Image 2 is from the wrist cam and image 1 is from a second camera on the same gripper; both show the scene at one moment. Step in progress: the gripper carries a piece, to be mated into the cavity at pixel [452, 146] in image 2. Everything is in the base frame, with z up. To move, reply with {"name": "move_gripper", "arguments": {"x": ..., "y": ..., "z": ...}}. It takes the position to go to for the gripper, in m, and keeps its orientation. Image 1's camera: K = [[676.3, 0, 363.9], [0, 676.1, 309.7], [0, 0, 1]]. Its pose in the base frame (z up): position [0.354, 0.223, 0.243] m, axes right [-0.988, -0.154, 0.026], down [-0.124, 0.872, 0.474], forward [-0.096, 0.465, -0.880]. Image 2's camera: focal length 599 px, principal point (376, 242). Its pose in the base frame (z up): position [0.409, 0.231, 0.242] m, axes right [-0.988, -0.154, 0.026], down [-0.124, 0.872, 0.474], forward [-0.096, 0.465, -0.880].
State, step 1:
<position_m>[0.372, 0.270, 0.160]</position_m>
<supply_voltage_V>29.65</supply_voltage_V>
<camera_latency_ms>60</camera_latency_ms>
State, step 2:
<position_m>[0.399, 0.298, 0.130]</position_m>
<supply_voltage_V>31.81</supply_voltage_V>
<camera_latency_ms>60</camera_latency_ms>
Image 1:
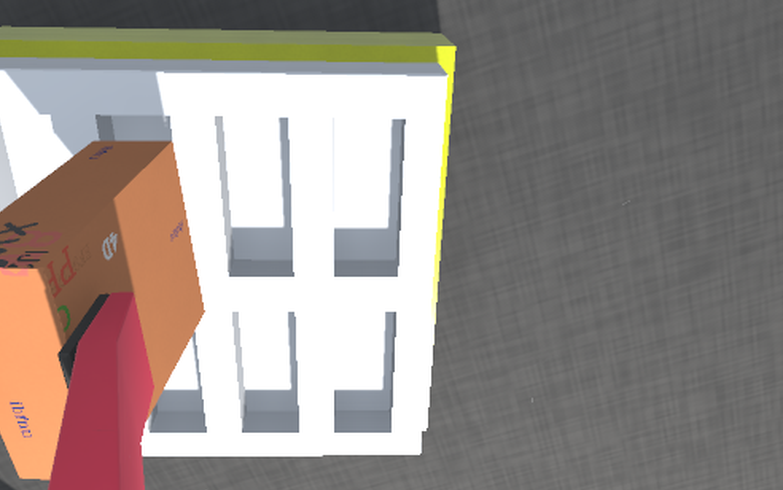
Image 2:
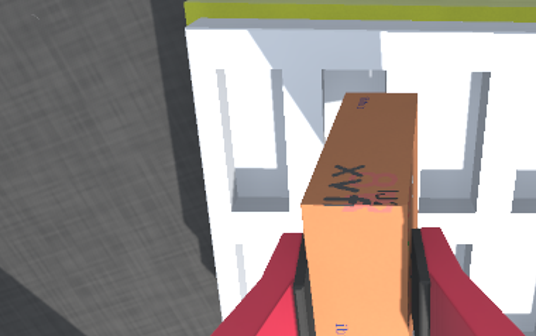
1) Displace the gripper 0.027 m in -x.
{"name": "move_gripper", "arguments": {"x": 0.372, "y": 0.298, "z": 0.130}}
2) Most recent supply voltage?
31.81 V
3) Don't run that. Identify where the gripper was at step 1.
[0.372, 0.270, 0.160]
